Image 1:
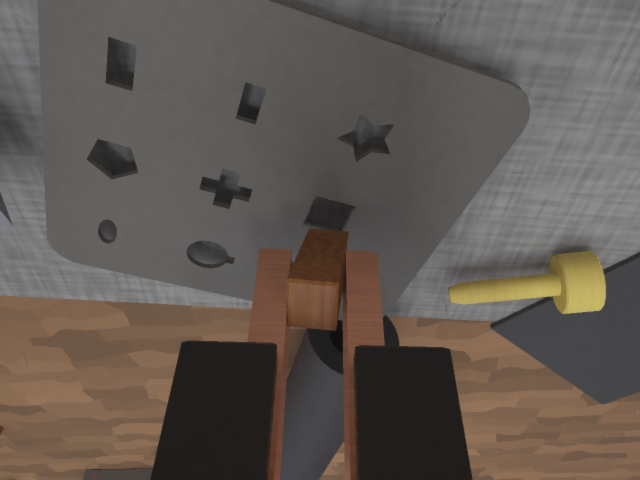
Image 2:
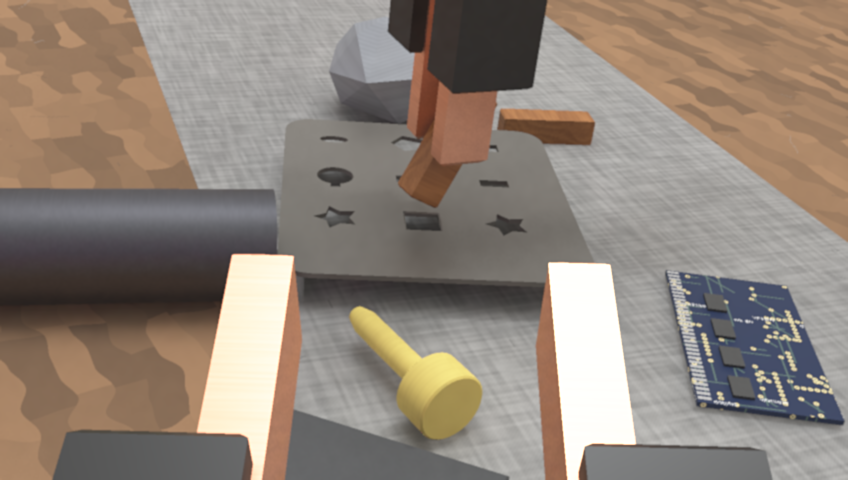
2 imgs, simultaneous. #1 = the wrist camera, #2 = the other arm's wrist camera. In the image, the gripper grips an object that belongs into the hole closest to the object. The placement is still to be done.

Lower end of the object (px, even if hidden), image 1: [328, 248]
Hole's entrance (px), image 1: [329, 216]
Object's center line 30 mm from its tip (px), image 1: [315, 291]
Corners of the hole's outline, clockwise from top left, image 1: [316, 197], [355, 207], [340, 234], [303, 224]
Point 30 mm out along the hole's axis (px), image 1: [328, 305]
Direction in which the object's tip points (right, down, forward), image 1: [0.10, -0.29, 0.95]
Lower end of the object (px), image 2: [416, 196]
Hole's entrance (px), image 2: [422, 221]
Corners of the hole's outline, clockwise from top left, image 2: [404, 211], [438, 213], [441, 230], [406, 228]
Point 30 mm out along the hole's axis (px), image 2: [433, 133]
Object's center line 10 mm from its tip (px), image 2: [432, 169]
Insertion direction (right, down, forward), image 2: [-0.10, 0.86, 0.50]
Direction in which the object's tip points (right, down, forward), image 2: [-0.50, 0.85, 0.17]
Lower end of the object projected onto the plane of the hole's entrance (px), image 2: [413, 221]
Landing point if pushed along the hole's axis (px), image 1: [328, 224]

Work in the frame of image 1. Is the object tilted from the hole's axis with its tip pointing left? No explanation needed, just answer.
No

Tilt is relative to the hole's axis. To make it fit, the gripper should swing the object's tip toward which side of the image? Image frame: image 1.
Left

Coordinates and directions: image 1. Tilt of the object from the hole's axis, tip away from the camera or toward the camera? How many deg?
Away, 29°

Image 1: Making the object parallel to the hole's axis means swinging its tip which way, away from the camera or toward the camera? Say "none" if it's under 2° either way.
Toward

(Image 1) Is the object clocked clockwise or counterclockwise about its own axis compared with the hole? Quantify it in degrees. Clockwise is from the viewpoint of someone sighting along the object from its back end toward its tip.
Counterclockwise, 18°

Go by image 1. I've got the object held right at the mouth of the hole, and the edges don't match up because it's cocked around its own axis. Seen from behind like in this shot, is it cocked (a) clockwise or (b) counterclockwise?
b

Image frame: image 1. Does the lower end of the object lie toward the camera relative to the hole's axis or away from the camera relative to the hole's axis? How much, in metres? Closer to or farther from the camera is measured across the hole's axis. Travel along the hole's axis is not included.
Away, 0.0031 m

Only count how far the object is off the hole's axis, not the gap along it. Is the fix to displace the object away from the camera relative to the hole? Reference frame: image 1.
No
